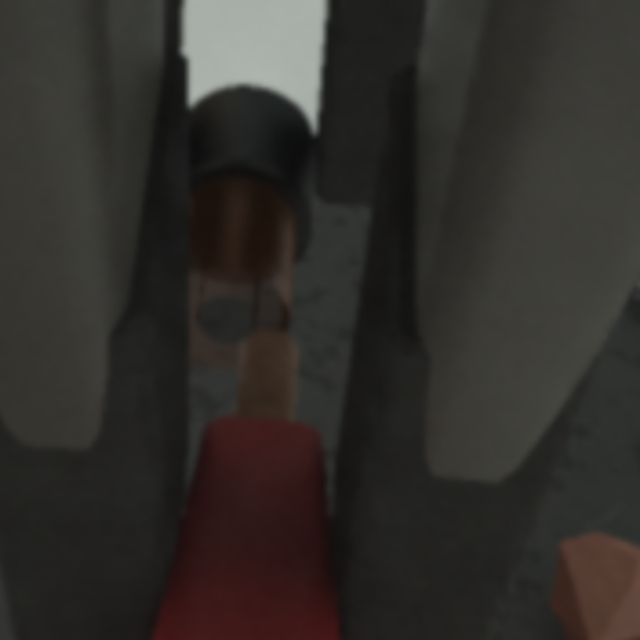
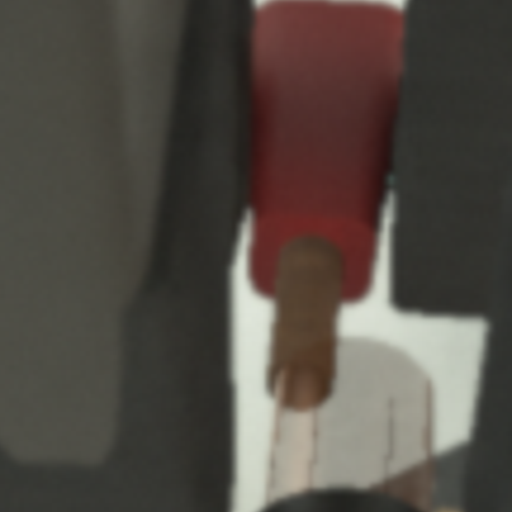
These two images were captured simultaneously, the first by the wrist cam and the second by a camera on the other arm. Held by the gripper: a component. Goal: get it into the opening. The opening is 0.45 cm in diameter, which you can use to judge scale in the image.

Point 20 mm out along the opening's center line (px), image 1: (207, 491)
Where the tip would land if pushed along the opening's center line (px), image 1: (270, 335)
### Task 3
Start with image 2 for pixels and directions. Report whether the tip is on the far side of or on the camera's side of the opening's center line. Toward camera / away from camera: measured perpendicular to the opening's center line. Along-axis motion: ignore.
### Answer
Far side
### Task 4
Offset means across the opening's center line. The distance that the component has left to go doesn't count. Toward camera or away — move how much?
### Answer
1.2 mm toward the camera.
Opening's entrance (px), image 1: (226, 320)
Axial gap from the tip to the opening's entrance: 2.0 mm
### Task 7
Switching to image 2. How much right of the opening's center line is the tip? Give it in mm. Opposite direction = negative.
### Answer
-3.4
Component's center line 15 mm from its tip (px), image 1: (259, 478)
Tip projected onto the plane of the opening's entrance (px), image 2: (297, 407)
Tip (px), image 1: (269, 350)
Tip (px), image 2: (299, 387)
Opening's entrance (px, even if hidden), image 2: (354, 397)
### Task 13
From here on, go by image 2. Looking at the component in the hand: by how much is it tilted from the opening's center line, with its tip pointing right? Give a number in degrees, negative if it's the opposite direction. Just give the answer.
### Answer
0
